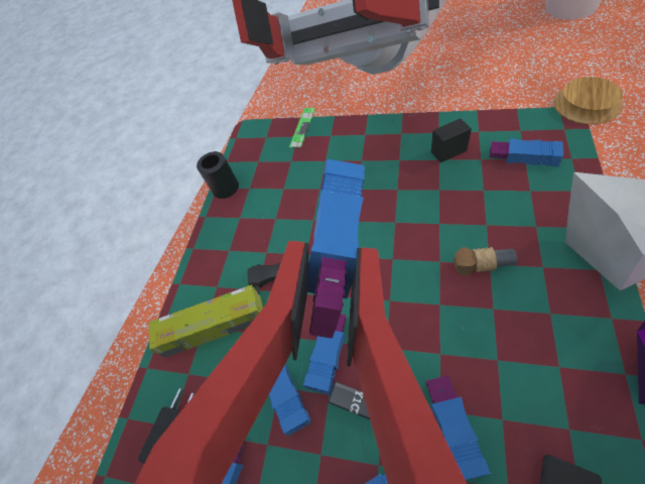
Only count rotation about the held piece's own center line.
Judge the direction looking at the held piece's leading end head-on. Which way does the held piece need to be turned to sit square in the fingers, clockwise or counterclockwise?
Clockwise
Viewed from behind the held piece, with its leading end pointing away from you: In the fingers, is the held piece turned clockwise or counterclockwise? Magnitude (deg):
Clockwise, 6 degrees
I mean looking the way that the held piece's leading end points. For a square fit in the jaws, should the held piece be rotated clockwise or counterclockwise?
Counterclockwise
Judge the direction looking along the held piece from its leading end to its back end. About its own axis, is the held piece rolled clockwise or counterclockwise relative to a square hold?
Counterclockwise
